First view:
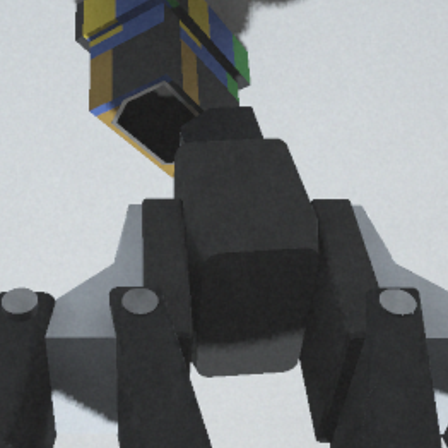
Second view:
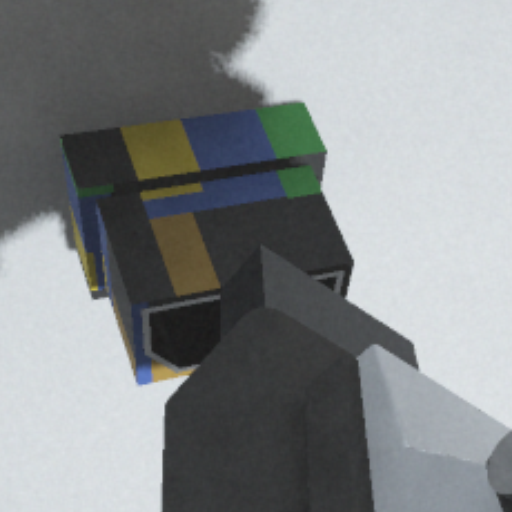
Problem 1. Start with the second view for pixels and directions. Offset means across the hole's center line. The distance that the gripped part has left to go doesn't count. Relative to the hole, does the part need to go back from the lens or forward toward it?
Back from the lens, 4 mm.
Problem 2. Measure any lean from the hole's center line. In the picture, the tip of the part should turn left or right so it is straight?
left
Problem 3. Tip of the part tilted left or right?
Right
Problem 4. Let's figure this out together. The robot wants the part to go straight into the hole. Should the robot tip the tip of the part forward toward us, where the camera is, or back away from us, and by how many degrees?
Forward toward us, 20 degrees.
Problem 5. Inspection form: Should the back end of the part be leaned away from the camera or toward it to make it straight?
The back end should be leaned 20° away from the camera.
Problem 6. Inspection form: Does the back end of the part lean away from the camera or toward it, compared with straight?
The back end leans 20° toward the camera.
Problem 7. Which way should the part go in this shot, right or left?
It should go left.
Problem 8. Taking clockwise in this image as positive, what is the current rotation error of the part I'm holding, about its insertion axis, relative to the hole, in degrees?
+36°
